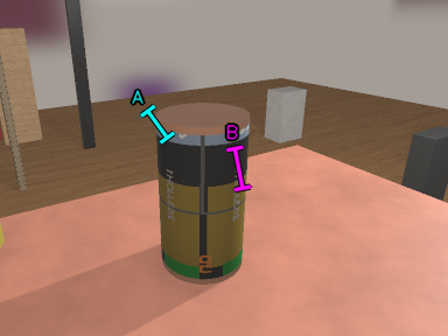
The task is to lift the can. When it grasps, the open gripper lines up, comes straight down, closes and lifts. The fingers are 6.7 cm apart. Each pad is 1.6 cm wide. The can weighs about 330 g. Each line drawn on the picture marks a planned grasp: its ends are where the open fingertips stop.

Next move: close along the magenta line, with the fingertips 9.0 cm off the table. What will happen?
A finger hits the can on the way in.
